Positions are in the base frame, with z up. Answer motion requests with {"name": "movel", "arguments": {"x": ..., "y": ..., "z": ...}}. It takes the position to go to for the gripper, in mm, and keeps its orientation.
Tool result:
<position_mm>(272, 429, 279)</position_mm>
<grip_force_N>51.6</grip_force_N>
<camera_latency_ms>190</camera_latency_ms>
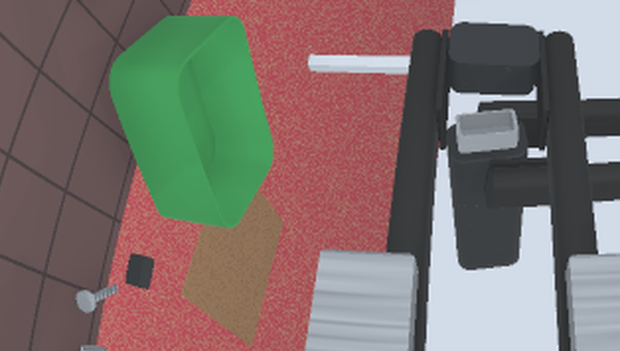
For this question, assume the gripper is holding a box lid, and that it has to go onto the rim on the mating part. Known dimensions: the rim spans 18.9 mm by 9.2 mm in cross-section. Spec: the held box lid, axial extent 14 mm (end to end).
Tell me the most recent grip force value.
51.6 N
